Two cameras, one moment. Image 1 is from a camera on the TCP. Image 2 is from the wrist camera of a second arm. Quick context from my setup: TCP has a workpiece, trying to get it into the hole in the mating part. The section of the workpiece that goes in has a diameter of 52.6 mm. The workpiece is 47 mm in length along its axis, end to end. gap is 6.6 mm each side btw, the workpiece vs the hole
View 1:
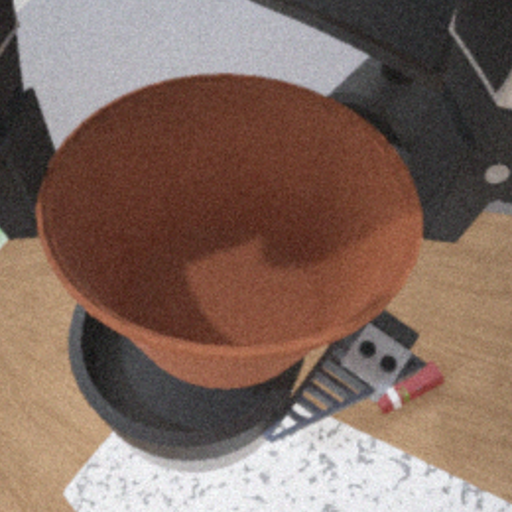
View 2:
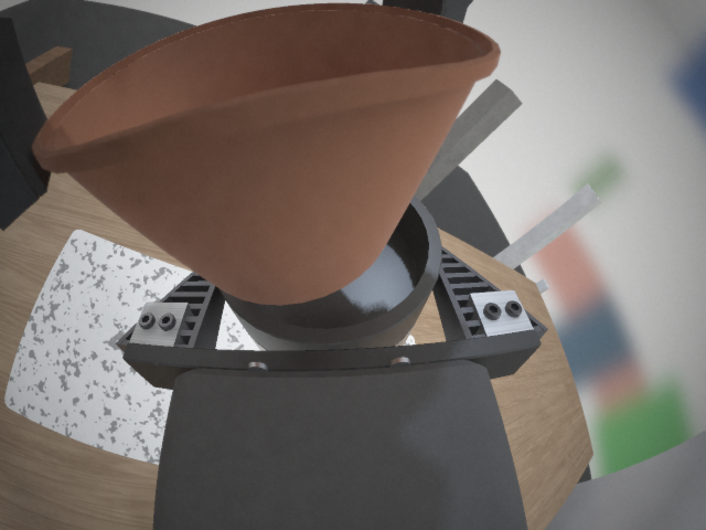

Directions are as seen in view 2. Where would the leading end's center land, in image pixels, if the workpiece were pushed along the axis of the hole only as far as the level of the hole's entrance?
(296, 251)

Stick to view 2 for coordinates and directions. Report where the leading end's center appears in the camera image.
(289, 213)

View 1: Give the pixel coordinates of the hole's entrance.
(185, 326)

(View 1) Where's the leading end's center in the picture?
(223, 298)

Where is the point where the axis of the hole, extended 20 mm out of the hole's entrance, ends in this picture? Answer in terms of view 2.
(323, 181)

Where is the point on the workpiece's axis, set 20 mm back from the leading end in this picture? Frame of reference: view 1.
(227, 255)

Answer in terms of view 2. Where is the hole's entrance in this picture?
(325, 231)

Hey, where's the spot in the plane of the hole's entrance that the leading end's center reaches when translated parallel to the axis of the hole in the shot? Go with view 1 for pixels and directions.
(224, 325)

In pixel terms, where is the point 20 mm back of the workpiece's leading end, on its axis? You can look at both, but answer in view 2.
(275, 148)

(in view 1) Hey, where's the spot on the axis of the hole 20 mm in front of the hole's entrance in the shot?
(179, 292)

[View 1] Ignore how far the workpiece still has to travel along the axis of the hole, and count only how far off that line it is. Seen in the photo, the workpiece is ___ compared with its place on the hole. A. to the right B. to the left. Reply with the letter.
A

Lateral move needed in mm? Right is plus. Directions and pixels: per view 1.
-12 mm

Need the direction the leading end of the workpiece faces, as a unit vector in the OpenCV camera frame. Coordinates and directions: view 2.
[0.00, 0.56, 0.83]

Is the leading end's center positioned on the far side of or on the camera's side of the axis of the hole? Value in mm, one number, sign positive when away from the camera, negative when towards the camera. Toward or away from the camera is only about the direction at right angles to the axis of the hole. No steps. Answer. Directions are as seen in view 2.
-7

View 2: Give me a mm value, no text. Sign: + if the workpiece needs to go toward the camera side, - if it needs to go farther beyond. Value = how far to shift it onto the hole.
-7
